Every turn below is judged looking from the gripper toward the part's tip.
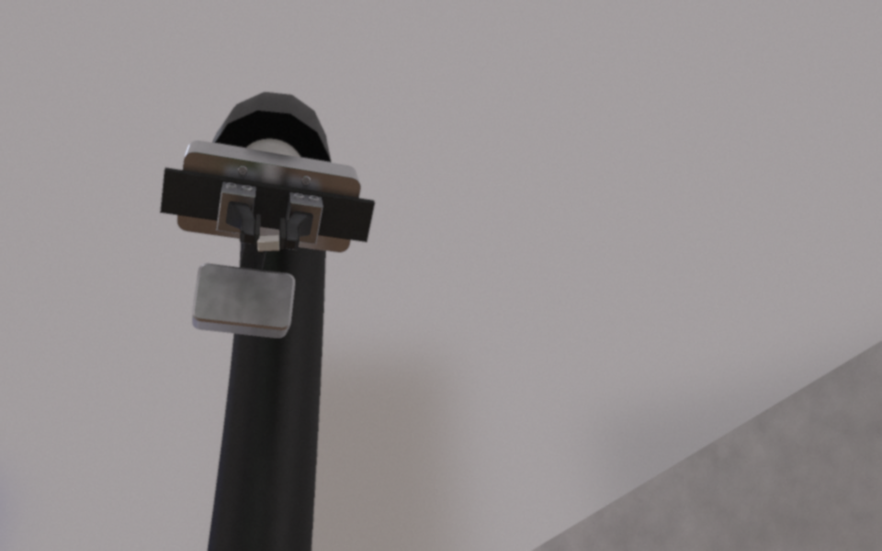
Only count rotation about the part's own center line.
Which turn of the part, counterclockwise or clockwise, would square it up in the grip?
counterclockwise

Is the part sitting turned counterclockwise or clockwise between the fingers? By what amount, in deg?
clockwise, 11°
